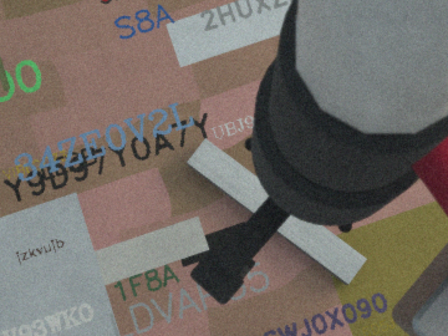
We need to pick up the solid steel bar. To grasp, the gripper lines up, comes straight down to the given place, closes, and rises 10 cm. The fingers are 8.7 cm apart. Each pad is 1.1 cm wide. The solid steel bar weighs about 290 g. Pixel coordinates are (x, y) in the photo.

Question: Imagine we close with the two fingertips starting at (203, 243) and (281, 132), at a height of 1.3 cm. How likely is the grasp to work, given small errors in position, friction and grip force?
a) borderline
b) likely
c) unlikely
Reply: a
